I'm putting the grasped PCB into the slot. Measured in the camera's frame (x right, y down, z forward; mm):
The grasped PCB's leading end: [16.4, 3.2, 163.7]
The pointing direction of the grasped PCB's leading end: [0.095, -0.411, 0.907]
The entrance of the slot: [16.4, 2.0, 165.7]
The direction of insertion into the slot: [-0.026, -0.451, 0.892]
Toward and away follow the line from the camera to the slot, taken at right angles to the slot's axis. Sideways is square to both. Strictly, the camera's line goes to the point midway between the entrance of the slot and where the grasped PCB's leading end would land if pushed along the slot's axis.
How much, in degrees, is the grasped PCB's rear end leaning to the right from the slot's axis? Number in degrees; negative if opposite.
-6

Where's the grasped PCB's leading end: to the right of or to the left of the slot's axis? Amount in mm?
0.1 mm left

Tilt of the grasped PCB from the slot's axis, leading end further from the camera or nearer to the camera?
Further
